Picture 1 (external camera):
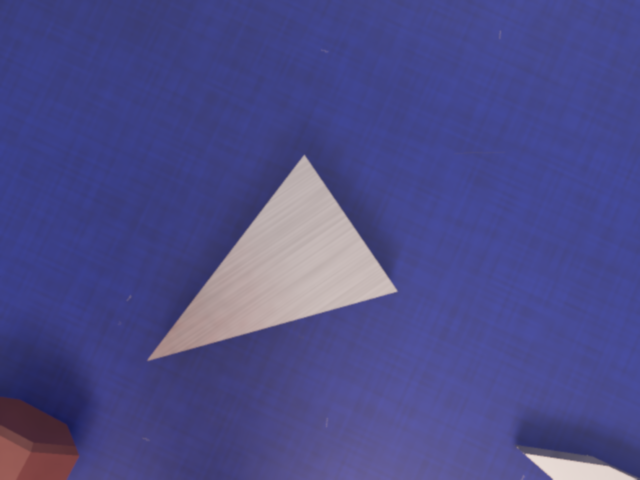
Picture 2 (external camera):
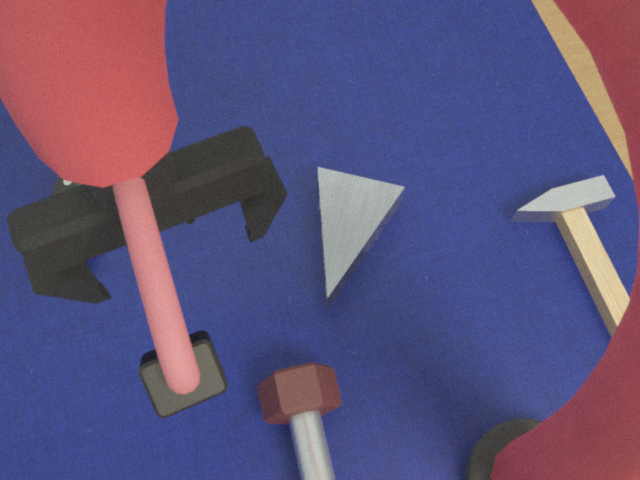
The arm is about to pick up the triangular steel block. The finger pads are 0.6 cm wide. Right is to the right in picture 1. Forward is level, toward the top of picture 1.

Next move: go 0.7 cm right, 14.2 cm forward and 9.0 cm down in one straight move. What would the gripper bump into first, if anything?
Nothing
